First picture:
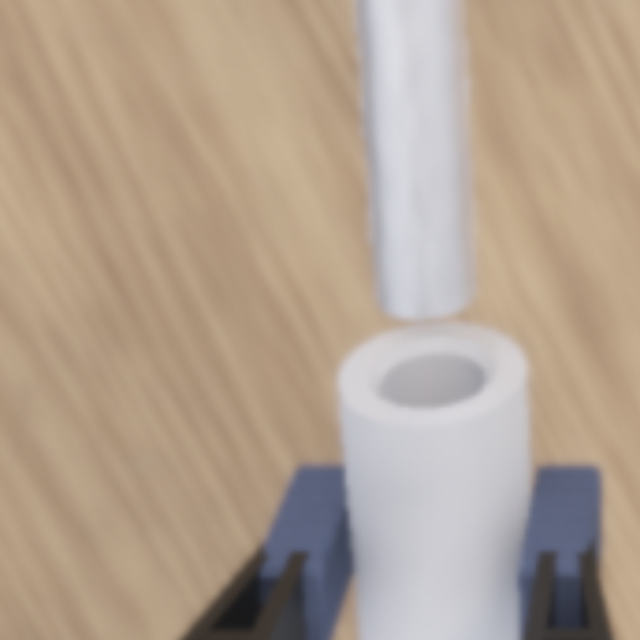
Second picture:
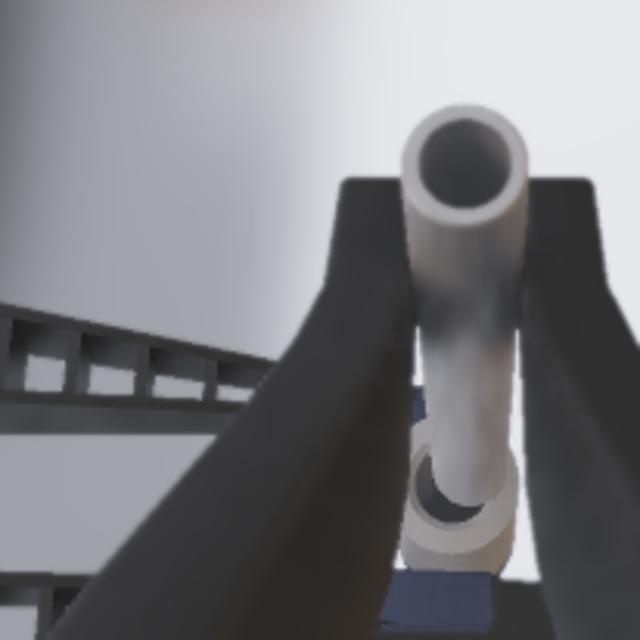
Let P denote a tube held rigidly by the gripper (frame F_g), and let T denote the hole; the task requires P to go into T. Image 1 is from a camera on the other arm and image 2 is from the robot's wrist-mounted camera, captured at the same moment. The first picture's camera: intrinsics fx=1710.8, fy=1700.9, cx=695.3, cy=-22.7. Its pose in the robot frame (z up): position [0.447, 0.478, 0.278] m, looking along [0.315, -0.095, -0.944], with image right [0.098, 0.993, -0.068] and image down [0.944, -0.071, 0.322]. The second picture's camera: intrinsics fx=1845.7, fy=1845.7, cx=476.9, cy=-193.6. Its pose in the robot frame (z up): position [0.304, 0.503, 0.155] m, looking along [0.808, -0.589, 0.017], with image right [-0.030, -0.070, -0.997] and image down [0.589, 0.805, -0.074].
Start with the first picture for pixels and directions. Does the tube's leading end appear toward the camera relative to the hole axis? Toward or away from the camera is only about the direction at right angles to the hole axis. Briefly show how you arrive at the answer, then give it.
Leading end at (426, 292), hole at (432, 371)
Gap along the axis ≈ 6.4 mm
Pushed straight in, it lands at (430, 358)
Its miss has a component of 13.7 px away from the camera
Scale that way ≈ 6.53 px/mm
Offset = 13.7 / 6.53 = 2.1 mm
Answer: no
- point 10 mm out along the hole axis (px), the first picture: (426, 267)
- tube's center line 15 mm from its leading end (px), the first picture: (417, 130)
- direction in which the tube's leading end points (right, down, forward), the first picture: [0.00, 0.94, 0.34]
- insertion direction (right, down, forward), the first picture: [0.00, 0.94, 0.35]
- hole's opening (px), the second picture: (452, 481)
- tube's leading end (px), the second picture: (470, 466)
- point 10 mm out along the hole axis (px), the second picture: (451, 464)
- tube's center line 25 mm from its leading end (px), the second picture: (469, 417)
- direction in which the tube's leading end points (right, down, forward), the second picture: [0.00, 0.50, 0.86]
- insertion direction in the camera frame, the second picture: [0.00, 0.51, 0.86]
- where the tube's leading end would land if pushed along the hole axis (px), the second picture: (470, 477)
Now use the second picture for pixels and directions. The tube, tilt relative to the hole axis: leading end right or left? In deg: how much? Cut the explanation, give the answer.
0 degrees
